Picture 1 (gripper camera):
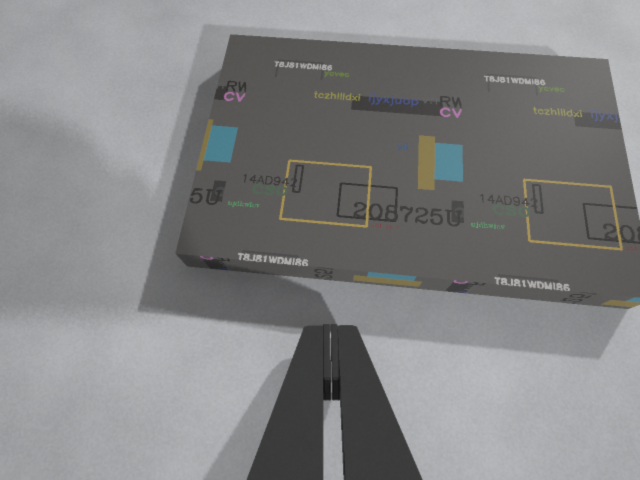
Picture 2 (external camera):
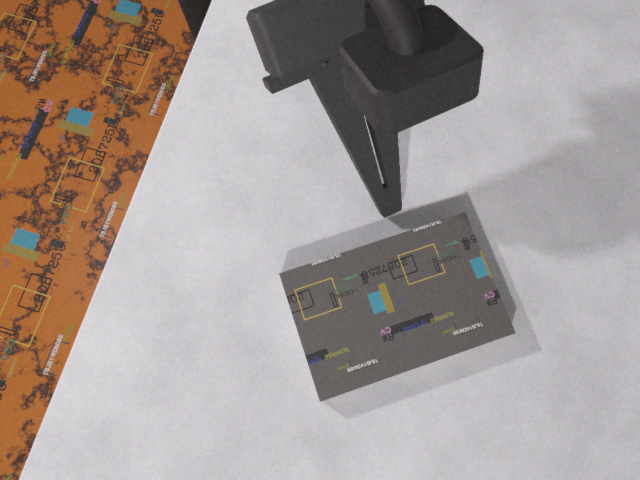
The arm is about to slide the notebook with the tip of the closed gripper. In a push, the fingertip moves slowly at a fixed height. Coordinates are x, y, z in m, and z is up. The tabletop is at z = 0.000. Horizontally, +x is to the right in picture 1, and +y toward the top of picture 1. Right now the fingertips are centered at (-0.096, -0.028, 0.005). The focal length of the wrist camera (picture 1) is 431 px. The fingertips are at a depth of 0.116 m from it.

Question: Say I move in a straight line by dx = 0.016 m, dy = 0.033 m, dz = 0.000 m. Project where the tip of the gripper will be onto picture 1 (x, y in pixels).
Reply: (382, 222)

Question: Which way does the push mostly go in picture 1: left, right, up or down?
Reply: up

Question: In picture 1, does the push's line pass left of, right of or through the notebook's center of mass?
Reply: Through it

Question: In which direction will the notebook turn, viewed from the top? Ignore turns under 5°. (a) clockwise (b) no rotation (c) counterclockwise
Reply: b

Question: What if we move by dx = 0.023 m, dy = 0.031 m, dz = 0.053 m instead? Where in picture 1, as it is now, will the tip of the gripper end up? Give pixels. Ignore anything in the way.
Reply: (458, 110)

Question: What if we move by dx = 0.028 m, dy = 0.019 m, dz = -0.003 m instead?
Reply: (424, 268)
